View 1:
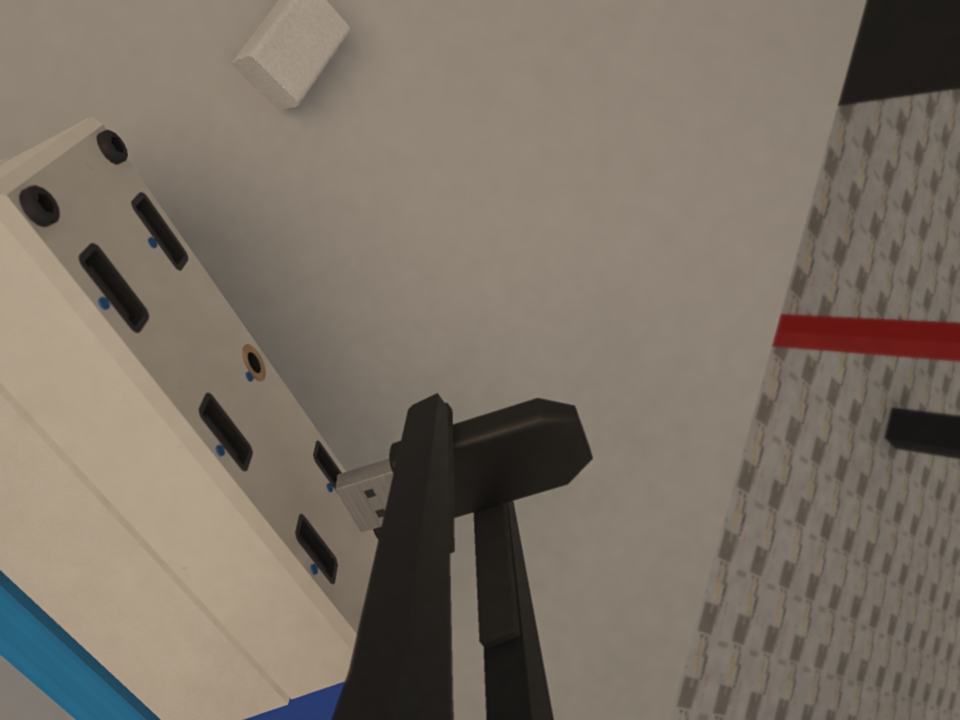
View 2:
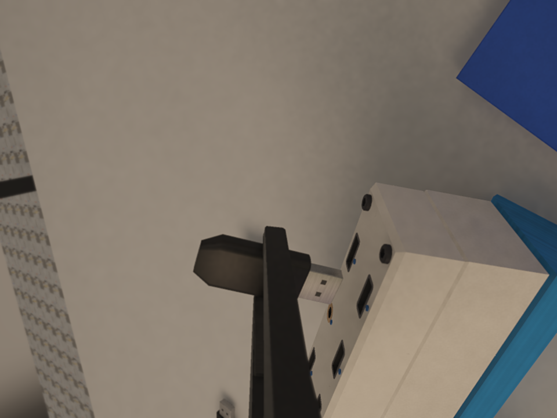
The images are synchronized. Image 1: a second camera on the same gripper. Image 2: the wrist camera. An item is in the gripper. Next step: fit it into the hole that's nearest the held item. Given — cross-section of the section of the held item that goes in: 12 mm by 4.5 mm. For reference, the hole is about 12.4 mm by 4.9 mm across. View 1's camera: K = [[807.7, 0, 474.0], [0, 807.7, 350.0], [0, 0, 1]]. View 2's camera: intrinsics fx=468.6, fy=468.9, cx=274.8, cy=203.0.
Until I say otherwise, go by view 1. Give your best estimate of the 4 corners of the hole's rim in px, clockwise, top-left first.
[302, 518], [334, 561], [331, 579], [298, 536]
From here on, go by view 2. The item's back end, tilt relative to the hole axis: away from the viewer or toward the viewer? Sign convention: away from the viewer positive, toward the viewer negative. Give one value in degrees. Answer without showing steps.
-3.1
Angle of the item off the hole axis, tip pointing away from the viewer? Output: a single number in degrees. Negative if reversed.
+3.1
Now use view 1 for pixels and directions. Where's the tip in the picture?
[349, 503]
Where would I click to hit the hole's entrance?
[317, 549]
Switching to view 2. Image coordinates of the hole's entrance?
[364, 296]
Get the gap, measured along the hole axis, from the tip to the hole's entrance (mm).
7.9 mm
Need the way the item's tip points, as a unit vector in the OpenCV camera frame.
[0.95, 0.24, 0.17]
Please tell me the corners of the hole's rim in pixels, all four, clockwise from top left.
[369, 277], [372, 287], [360, 315], [357, 305]
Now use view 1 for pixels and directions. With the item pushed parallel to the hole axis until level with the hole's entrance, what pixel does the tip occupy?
[313, 517]
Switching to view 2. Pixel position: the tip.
[336, 287]
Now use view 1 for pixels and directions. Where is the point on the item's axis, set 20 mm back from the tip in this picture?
[445, 474]
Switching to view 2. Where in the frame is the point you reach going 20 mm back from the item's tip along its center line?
[279, 274]
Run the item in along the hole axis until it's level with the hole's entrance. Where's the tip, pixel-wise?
[358, 290]
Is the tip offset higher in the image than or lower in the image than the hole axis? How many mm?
higher, 1.6 mm
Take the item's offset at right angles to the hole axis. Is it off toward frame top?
Yes
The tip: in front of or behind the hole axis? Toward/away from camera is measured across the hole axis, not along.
behind
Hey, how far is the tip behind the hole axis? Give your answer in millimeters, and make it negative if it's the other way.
+6.4
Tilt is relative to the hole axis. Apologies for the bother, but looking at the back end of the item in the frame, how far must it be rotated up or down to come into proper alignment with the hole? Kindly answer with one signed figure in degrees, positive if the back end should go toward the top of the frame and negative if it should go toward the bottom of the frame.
-4.0°
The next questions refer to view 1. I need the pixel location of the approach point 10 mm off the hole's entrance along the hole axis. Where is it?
[363, 531]
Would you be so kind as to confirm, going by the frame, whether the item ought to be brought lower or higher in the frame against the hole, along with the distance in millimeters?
Lower, 5.9 mm
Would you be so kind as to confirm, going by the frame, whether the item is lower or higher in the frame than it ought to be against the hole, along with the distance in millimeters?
Higher, 5.9 mm
